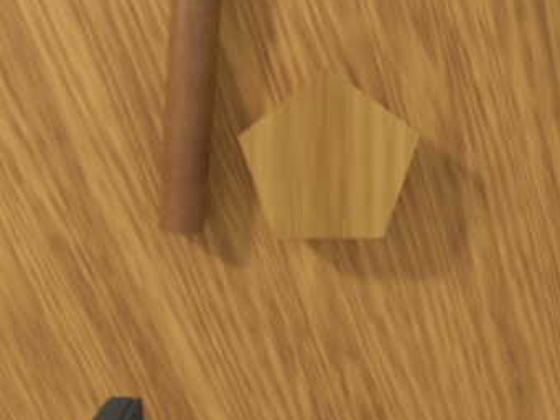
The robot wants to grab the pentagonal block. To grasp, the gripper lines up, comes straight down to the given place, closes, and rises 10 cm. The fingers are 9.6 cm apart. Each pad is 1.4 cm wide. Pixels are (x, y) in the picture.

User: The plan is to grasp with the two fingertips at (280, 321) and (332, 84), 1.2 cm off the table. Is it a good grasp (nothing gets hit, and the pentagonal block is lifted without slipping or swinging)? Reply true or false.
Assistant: false
